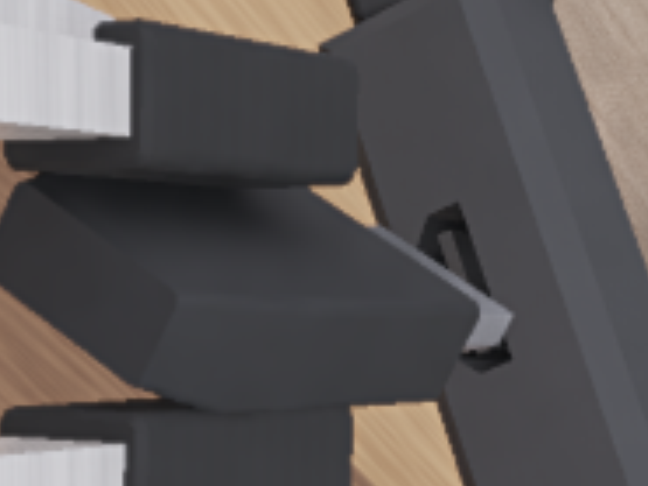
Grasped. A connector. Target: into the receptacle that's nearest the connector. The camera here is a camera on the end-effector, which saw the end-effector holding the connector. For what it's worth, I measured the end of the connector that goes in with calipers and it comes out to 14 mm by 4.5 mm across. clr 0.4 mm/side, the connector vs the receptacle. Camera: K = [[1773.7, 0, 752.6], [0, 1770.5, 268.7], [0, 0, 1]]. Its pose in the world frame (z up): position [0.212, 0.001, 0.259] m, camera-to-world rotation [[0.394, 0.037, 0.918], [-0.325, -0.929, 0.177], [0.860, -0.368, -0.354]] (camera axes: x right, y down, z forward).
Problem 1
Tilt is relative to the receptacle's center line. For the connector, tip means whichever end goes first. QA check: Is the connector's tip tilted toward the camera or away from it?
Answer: The tip is tilted 4° toward the camera.

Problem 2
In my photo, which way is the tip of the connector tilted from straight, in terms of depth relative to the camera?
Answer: Toward the camera

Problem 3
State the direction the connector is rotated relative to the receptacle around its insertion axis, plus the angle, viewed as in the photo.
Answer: counterclockwise, 38°

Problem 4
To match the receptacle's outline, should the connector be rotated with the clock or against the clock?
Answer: with

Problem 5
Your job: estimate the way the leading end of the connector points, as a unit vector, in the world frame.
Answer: [1.00, 0.01, -0.01]

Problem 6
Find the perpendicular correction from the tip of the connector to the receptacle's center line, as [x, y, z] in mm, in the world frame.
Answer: [-0.3, 2.4, -3.5]

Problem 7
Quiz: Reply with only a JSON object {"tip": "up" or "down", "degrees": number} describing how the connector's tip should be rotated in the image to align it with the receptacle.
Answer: {"tip": "down", "degrees": 3}

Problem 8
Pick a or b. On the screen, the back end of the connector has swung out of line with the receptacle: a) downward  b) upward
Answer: a

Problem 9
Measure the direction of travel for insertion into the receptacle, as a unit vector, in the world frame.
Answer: [1.00, 0.00, -0.09]

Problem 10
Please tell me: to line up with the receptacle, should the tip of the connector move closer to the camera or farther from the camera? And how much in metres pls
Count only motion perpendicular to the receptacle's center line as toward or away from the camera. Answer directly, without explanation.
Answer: Farther, 0.0042 m

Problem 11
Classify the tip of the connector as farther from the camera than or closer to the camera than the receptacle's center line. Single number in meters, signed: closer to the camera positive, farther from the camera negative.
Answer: 0.0042

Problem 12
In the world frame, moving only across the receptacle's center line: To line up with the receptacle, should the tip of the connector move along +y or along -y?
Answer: +y

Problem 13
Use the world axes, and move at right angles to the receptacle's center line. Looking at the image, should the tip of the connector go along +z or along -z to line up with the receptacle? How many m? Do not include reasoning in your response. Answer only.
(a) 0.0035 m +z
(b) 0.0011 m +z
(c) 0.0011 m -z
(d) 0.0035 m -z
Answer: d

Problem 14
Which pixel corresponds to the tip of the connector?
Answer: (436, 294)

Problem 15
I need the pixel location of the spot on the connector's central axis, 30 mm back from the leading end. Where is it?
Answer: (174, 285)

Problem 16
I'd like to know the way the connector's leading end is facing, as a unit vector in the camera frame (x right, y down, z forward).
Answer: [0.39, 0.03, 0.92]

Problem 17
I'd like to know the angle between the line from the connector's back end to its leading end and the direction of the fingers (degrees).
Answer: 4 degrees

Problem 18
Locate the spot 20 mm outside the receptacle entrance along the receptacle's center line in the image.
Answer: (334, 276)

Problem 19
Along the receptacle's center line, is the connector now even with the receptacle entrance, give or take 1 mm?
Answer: No

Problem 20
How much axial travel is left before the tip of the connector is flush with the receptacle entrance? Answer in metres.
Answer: 0.0117 m

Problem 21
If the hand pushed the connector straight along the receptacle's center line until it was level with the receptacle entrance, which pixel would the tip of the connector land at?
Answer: (503, 302)
